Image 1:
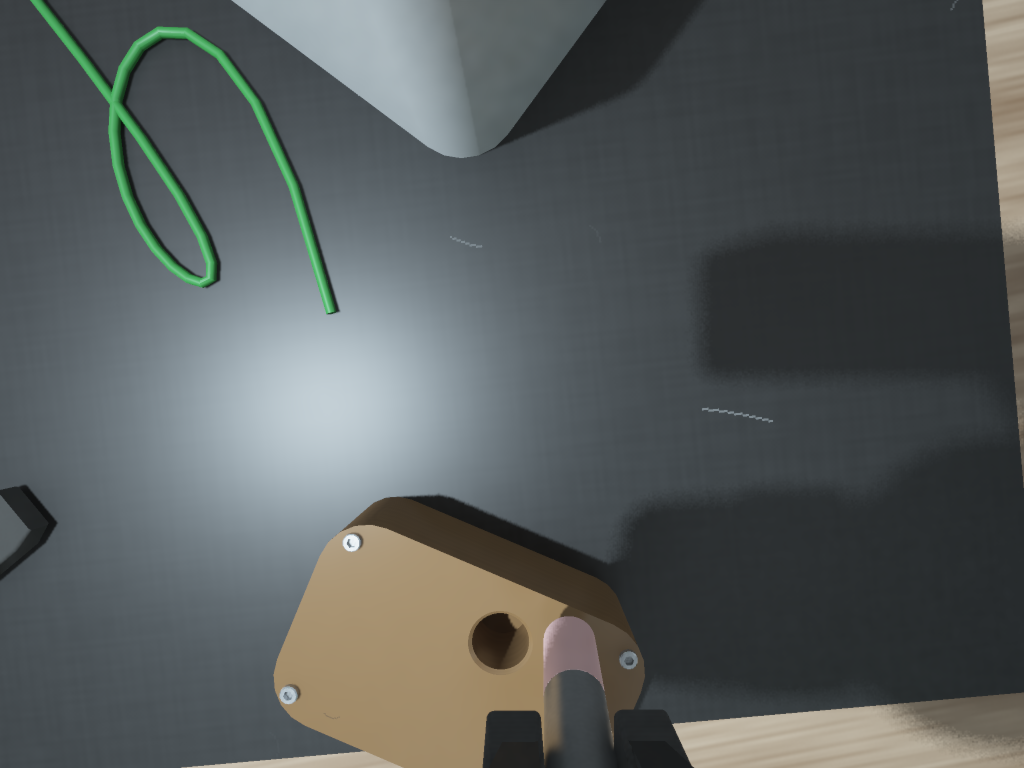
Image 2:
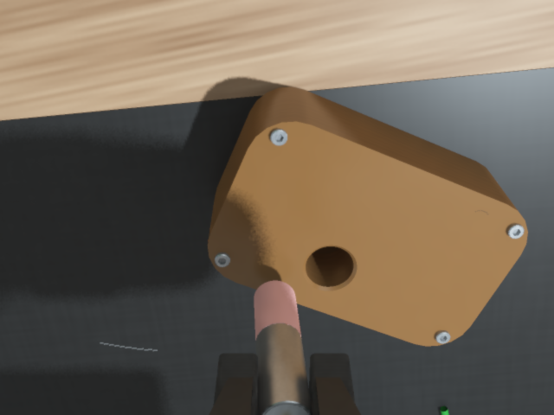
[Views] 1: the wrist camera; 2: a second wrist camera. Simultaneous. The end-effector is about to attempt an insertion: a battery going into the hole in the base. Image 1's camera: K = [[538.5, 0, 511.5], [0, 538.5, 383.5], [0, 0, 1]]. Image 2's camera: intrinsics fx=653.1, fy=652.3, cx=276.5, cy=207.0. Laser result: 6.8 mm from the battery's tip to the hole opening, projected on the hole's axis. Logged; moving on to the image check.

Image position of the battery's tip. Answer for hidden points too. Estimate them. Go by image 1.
(569, 640)
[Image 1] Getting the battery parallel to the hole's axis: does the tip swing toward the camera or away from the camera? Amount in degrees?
Away, 2°
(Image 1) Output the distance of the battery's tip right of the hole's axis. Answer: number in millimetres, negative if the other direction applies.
14.5
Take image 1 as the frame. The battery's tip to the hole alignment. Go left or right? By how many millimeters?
Left, 14.5 mm
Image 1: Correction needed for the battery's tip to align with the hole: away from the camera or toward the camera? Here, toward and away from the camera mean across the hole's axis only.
Away
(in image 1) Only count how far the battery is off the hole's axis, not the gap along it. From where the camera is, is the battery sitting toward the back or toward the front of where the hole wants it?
front
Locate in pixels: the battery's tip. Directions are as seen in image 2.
(274, 297)
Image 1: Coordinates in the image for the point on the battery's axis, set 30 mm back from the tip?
(579, 749)
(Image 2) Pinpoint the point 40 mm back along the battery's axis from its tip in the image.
(284, 408)
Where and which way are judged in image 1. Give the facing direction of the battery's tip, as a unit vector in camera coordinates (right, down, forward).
[0.06, -0.07, 1.00]
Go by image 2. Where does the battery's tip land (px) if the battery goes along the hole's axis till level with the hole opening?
(274, 282)
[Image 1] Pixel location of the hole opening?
(500, 643)
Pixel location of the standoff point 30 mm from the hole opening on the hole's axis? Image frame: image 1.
(492, 736)
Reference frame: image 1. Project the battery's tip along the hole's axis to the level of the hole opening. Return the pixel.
(566, 624)
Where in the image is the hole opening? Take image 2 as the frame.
(329, 268)
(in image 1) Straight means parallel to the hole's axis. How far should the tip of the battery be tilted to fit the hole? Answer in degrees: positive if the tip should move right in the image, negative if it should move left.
-2°
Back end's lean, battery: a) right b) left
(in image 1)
b
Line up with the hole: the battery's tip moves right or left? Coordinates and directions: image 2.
Right
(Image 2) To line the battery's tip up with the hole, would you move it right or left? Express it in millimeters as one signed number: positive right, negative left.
14.7
